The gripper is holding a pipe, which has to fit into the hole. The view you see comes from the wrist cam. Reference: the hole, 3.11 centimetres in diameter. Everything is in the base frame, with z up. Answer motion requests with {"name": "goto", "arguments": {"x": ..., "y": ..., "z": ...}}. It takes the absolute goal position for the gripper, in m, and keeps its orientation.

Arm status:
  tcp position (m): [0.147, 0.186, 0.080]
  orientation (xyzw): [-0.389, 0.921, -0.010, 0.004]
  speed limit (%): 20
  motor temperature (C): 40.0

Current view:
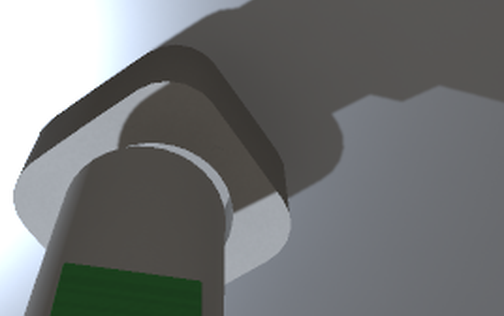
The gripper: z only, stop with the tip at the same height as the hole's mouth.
{"name": "goto", "arguments": {"x": 0.147, "y": 0.186, "z": 0.063}}
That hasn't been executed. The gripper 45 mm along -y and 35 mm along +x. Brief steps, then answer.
Now at [0.147, 0.186, 0.080]
Move by [0.035, -0.045, 0.000]
x: 0.147 + 0.035 = 0.182
y: 0.186 - 0.045 = 0.141
z: 0.080 + 0.000 = 0.080
Answer: {"name": "goto", "arguments": {"x": 0.182, "y": 0.141, "z": 0.080}}
